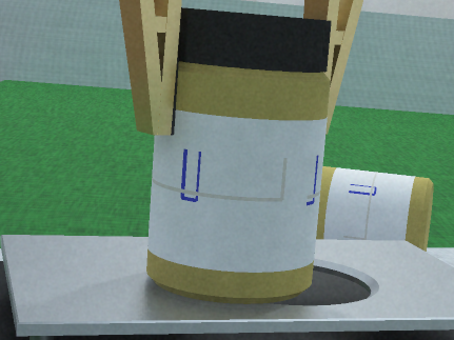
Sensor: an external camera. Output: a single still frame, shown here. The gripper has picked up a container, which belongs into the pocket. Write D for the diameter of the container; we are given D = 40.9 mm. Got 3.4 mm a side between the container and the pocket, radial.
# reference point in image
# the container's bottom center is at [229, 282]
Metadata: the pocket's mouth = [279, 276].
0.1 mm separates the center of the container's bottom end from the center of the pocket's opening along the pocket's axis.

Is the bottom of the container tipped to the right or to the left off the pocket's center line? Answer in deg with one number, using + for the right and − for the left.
0

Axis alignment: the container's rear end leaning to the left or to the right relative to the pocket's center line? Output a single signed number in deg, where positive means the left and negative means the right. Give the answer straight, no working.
0

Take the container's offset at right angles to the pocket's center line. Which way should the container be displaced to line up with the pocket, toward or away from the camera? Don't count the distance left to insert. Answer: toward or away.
away

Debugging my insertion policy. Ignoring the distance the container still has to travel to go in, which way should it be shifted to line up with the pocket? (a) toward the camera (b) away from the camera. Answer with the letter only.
b

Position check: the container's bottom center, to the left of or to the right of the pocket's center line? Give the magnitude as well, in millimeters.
12.7 mm left

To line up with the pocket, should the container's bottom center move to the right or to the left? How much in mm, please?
12.7 mm right

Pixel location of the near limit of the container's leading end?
[225, 303]

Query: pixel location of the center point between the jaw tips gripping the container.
[237, 132]

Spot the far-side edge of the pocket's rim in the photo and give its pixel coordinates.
[279, 255]

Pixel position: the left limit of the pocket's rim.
[188, 269]

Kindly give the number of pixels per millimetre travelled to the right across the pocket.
3.9

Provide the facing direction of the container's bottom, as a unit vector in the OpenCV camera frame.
[-0.09, 0.98, 0.18]

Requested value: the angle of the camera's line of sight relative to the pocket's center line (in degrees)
76

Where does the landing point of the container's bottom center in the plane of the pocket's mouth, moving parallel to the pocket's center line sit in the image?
[228, 283]
